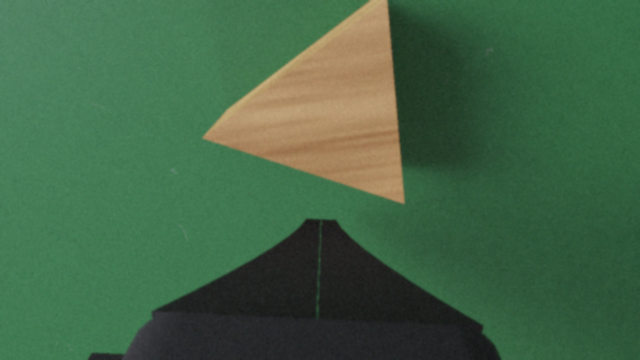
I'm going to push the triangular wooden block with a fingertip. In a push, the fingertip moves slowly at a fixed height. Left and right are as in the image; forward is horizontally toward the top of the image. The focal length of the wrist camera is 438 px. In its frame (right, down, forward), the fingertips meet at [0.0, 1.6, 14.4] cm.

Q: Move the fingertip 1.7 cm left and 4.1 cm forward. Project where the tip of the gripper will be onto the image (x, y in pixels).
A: [264, 106]

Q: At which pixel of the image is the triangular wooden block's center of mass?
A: [330, 105]

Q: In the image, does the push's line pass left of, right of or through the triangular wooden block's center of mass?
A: Left of it

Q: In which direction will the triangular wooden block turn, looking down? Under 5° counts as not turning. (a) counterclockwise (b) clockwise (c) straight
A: b

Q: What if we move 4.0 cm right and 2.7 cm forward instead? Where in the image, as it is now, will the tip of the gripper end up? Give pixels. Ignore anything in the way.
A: [453, 151]
